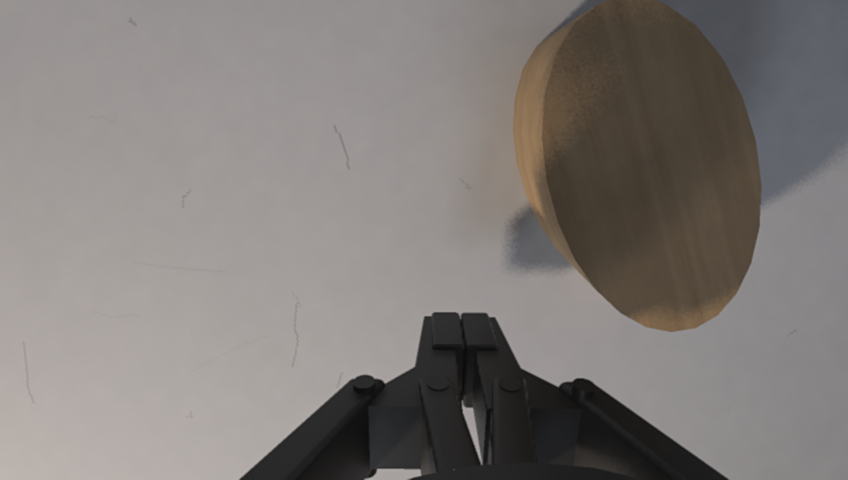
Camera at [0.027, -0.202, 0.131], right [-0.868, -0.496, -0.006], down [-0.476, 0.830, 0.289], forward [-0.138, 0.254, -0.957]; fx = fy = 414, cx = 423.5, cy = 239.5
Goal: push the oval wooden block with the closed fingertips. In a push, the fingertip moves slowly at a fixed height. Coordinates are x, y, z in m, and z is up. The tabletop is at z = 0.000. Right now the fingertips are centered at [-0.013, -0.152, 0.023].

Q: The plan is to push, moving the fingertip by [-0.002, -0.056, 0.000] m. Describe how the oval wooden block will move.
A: It slides, and turns clockwise by about 25° (seen from above).

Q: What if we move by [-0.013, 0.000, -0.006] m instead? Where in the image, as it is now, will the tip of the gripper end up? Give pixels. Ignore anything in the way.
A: [493, 348]
